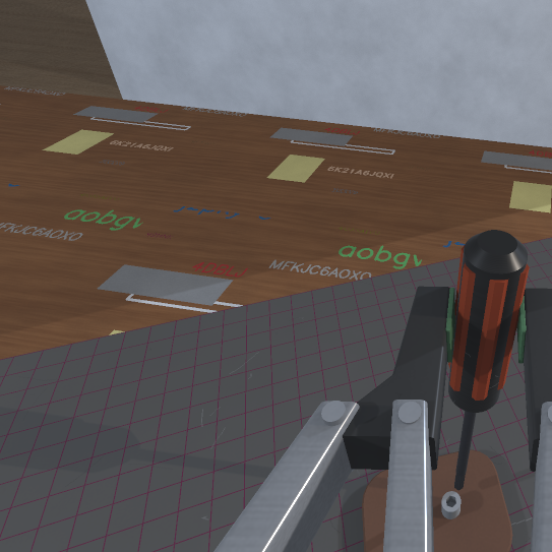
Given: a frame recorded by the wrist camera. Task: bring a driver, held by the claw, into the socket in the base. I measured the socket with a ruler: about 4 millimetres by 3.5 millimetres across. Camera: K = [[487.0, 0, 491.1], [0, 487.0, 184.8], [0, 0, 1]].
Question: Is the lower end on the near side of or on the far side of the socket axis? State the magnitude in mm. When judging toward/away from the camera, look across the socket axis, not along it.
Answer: Far side, 5.1 mm
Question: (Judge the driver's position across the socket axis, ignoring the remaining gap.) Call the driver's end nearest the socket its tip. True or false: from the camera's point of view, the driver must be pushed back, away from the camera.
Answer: False
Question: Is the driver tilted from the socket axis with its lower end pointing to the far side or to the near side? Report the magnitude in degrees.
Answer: Near side, 1 deg
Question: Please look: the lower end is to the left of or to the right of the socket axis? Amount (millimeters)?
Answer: Right, 2.5 mm
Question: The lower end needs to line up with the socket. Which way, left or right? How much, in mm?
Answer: Left, 2.5 mm
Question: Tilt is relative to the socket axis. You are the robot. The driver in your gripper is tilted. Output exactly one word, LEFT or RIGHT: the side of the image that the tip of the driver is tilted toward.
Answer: LEFT
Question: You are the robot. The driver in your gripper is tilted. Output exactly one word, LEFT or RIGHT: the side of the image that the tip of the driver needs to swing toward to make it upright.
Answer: RIGHT
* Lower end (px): [458, 485]
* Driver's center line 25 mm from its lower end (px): [464, 446]
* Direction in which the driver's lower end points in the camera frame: [-0.12, 0.85, 0.52]
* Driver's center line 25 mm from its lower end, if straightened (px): [460, 447]
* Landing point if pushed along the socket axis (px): [458, 485]
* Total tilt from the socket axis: 4 deg
